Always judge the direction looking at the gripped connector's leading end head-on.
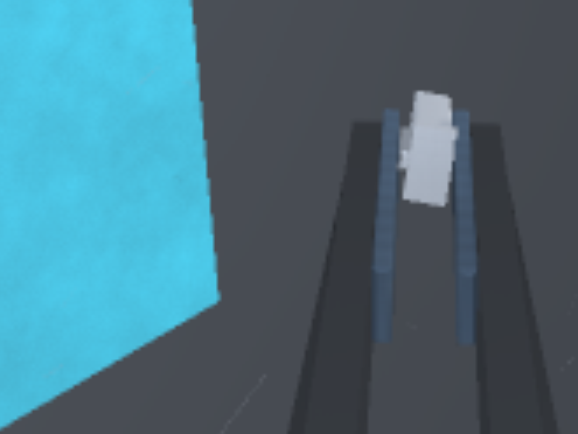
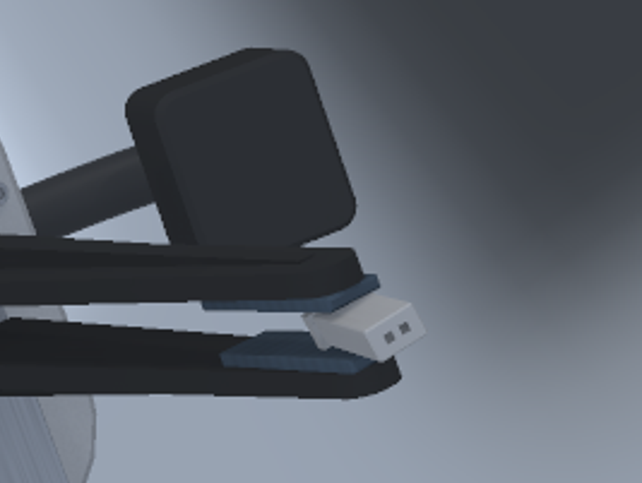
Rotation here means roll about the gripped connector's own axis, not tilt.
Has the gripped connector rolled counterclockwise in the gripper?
yes

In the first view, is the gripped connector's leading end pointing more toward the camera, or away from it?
away
